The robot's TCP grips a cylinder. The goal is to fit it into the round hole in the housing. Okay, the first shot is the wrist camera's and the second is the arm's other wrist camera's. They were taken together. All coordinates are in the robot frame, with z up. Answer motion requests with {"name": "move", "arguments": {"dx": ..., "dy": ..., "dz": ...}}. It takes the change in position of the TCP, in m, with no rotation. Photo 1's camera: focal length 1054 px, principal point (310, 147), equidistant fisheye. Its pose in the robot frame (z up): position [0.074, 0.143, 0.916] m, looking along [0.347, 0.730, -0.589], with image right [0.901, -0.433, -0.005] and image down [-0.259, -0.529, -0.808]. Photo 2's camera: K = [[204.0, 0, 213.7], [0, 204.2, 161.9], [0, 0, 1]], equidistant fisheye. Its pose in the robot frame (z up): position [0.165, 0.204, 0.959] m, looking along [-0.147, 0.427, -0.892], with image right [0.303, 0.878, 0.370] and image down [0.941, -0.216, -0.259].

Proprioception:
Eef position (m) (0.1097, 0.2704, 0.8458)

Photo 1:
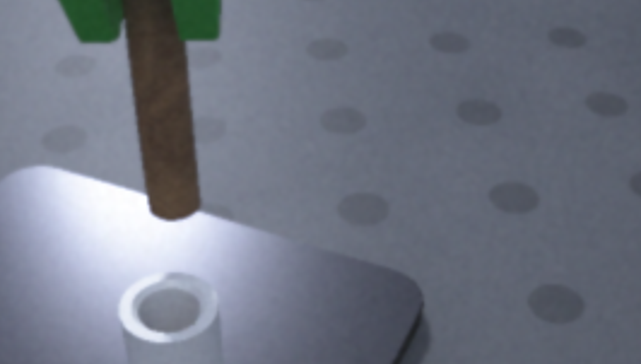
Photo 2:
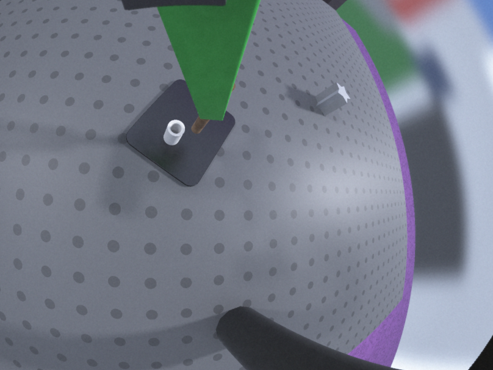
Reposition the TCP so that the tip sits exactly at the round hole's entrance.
{"name": "move", "arguments": {"dx": -0.0068, "dy": -0.0142, "dz": -0.0072}}
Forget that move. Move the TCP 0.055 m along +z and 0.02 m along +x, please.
{"name": "move", "arguments": {"dx": 0.0200, "dy": 0.0000, "dz": 0.0550}}
